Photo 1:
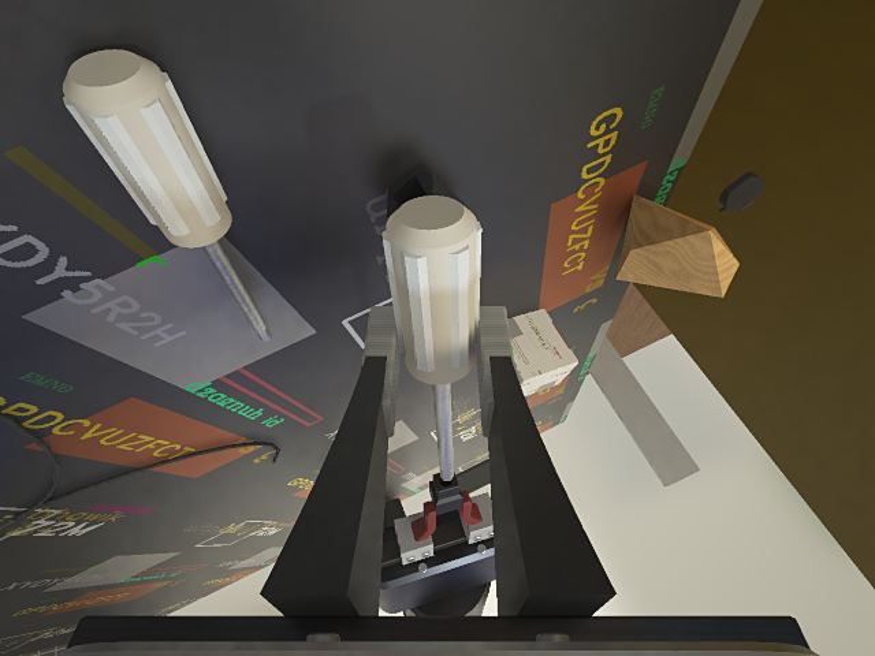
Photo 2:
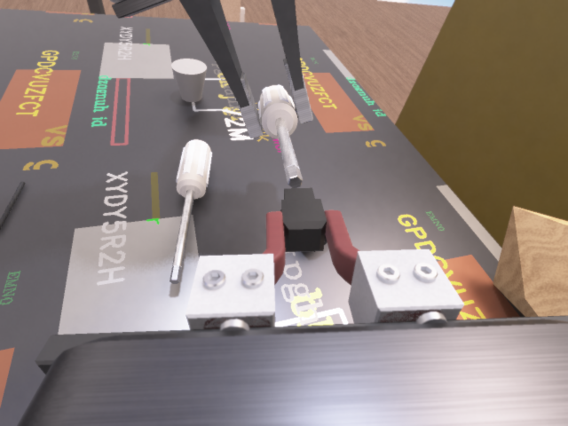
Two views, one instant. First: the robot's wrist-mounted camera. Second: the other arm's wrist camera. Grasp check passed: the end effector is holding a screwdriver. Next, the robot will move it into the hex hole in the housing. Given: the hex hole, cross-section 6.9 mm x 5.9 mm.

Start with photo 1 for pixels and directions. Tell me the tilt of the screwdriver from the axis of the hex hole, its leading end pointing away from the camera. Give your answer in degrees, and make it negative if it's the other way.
-1

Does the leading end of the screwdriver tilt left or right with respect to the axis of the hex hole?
Right

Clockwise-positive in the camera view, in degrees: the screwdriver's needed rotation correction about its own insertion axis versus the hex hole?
-16°

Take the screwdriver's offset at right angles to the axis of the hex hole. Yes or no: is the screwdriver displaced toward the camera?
Yes

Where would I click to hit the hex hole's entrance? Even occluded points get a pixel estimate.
(445, 480)

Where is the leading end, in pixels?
(447, 475)

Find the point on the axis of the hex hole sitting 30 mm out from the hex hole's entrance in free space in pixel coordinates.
(446, 448)

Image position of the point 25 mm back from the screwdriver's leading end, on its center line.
(445, 446)

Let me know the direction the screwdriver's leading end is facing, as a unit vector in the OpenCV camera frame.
[0.04, 0.71, 0.70]

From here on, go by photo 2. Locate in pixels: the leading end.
(295, 182)

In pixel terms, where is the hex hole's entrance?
(297, 198)

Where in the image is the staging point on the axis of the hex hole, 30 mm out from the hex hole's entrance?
(291, 162)

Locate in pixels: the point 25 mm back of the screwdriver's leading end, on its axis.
(288, 157)

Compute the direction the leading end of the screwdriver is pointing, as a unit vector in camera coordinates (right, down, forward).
[0.08, 0.55, -0.83]

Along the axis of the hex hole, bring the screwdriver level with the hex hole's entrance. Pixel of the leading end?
(297, 194)

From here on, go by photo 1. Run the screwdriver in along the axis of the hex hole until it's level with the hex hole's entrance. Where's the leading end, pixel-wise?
(446, 484)
